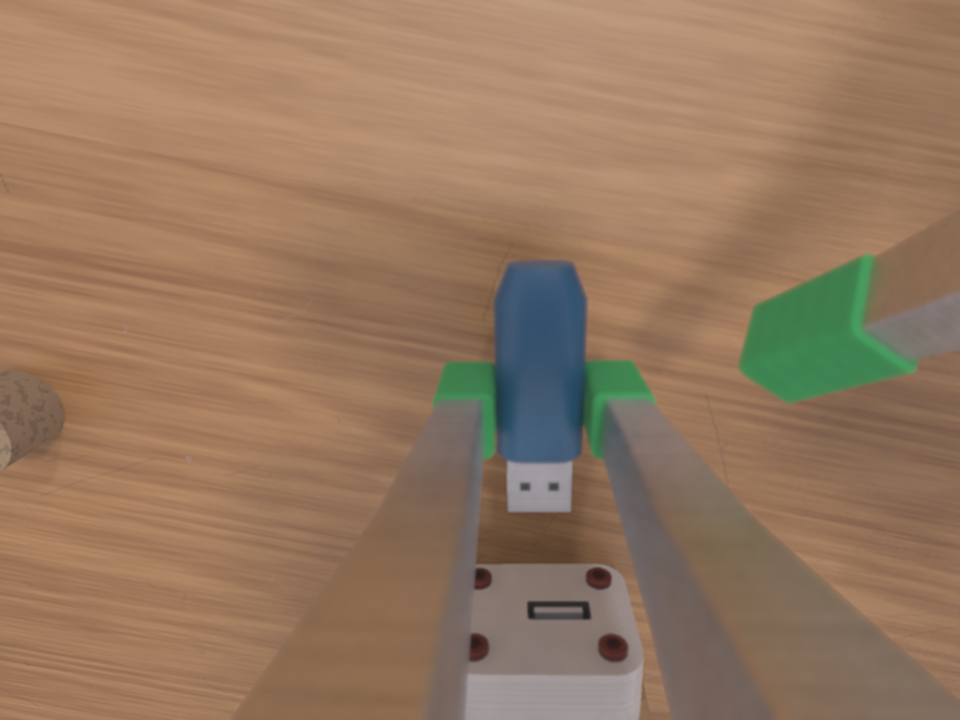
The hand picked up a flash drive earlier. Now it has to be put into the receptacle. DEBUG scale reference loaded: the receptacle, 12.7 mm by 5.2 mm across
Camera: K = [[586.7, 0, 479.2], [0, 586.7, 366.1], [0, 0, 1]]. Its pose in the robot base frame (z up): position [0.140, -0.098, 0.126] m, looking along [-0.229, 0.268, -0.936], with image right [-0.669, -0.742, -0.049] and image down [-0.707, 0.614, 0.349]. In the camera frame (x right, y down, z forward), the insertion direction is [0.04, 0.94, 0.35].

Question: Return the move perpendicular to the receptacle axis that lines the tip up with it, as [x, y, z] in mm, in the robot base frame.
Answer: [-2.3, -2.8, 3.4]
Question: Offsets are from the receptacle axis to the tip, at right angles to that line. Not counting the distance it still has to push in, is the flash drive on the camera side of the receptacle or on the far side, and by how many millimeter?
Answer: On the far side, 3.2 mm.
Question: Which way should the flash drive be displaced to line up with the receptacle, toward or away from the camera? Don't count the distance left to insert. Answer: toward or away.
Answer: toward
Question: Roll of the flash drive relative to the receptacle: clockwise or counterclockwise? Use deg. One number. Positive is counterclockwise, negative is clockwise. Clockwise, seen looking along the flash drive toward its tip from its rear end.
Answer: 0
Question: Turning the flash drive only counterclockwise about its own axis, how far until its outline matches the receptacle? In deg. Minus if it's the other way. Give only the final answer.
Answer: 0
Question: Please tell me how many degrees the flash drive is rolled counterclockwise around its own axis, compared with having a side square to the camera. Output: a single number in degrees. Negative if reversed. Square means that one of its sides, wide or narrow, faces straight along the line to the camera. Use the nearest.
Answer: 3
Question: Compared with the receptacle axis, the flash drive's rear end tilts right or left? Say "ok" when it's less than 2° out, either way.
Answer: ok
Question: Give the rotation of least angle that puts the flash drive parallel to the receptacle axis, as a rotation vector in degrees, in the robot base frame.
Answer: [0, 0, 1]
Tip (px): [538, 506]
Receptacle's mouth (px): [558, 610]
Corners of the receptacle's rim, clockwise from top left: [526, 600], [588, 600], [592, 619], [527, 619]
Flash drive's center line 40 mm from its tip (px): [540, 304]
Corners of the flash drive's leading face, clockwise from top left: [507, 499], [568, 499], [571, 512], [507, 512]
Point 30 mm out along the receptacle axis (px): [559, 480]
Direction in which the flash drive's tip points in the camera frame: [0.03, 0.94, 0.34]
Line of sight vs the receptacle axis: 47°
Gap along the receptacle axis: 22.3 mm
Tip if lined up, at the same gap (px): [558, 516]
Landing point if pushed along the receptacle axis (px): [539, 597]
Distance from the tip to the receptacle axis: 5.0 mm
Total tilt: 1°
